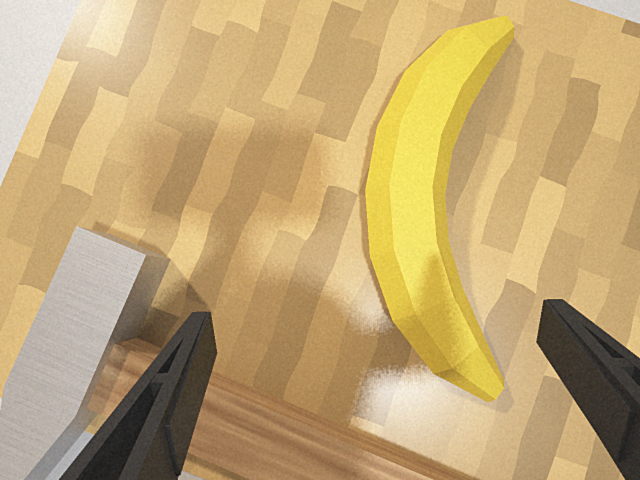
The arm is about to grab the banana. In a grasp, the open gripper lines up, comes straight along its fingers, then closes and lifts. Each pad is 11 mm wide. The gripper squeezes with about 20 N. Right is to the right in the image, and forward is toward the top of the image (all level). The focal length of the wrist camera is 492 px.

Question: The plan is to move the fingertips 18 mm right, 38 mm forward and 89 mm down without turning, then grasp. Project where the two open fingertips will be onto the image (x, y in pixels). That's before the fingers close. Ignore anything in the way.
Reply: (309, 218) and (487, 212)

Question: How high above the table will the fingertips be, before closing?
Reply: 11 mm

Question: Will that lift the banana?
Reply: Yes

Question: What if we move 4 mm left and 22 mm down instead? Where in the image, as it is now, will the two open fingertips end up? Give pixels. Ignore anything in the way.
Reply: (216, 324) and (487, 315)

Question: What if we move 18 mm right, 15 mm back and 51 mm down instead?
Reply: (305, 365) and (530, 357)

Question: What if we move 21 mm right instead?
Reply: (308, 332) and (635, 321)

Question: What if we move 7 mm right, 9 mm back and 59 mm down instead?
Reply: (273, 343) and (487, 335)

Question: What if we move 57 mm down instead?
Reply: (253, 316) and (468, 309)

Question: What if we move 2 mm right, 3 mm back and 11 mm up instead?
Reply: (209, 351) and (571, 338)

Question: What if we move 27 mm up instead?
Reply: (177, 347) and (606, 332)
